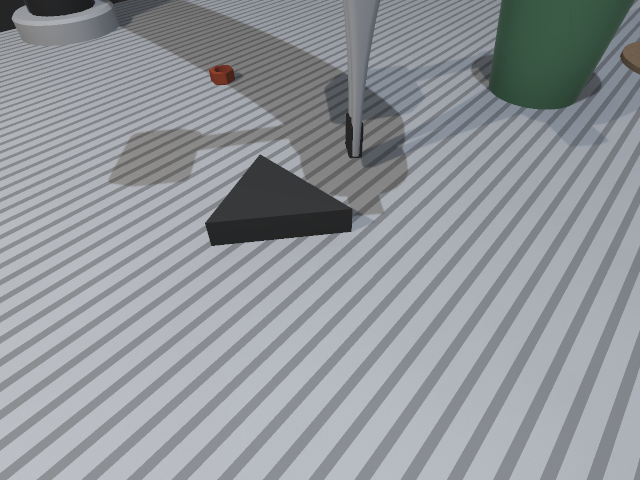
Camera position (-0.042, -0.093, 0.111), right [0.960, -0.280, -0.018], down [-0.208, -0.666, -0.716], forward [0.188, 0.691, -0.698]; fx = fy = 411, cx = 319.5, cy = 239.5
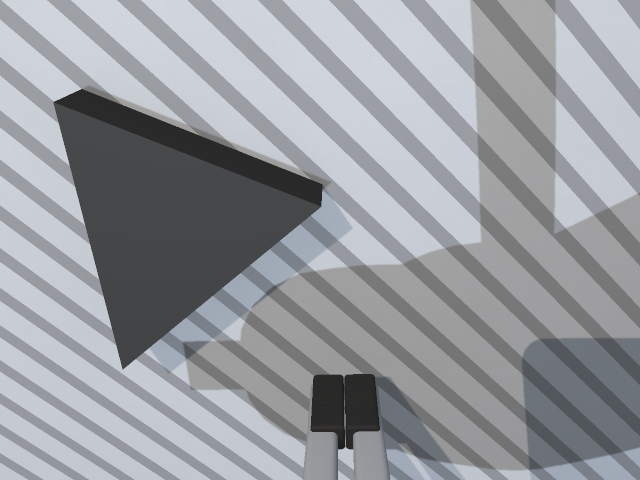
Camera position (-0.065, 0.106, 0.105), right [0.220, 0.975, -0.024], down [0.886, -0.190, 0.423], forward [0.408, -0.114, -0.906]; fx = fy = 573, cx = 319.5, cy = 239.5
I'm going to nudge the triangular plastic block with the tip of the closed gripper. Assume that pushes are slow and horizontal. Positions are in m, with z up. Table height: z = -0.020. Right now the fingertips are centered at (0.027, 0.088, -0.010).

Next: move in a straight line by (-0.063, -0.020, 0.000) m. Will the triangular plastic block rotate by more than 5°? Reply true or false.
true

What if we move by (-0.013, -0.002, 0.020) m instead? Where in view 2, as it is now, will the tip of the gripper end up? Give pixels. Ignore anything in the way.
(324, 397)
